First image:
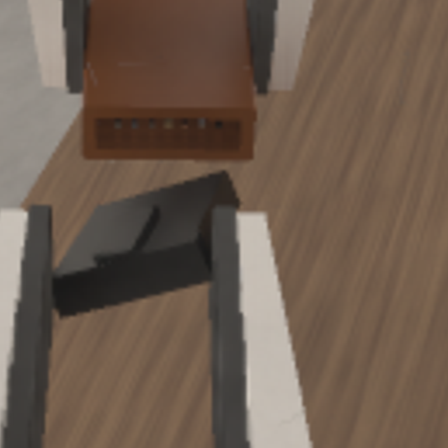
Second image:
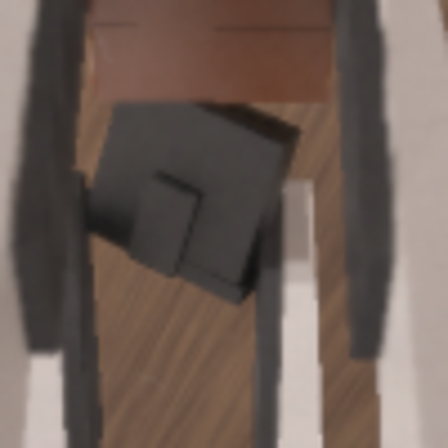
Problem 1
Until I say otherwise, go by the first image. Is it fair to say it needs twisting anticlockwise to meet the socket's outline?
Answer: No
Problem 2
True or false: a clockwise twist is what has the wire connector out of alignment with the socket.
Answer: False
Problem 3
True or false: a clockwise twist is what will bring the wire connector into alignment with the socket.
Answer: True
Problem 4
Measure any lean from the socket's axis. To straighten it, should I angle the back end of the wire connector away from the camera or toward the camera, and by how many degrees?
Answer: Away from the camera, 14 degrees
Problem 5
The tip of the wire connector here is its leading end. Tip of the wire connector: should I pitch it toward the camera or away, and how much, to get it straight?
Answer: Toward, 14°
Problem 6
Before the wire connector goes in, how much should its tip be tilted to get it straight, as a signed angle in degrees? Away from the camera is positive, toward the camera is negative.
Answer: -14°
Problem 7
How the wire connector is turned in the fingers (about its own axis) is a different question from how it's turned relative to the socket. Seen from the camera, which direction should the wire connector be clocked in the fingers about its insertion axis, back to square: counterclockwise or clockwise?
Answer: clockwise
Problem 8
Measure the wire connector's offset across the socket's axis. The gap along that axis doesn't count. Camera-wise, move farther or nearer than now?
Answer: Nearer
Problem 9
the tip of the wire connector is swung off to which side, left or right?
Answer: right
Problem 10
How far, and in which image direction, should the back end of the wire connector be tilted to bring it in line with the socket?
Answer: 14° to the right
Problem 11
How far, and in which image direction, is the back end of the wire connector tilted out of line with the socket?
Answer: 14° to the left
